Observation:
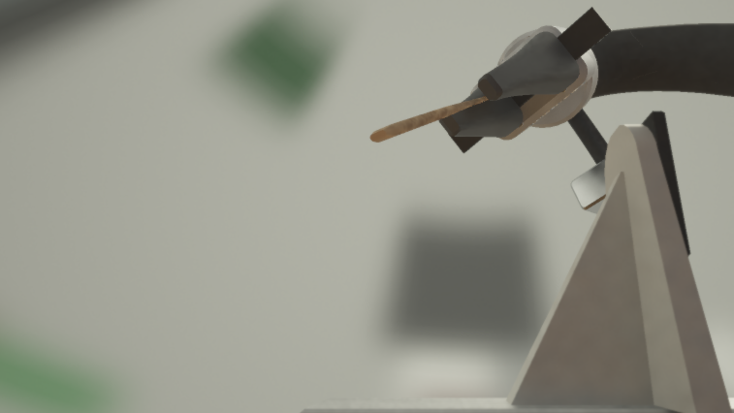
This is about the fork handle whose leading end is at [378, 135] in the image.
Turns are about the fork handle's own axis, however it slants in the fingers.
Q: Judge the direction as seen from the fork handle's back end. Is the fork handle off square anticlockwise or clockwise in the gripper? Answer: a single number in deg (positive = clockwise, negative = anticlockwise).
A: -18

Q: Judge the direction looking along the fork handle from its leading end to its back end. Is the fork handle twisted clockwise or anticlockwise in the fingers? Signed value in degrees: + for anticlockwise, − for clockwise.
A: -18

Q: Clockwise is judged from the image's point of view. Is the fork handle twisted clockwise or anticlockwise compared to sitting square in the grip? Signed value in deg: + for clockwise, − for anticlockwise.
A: 18
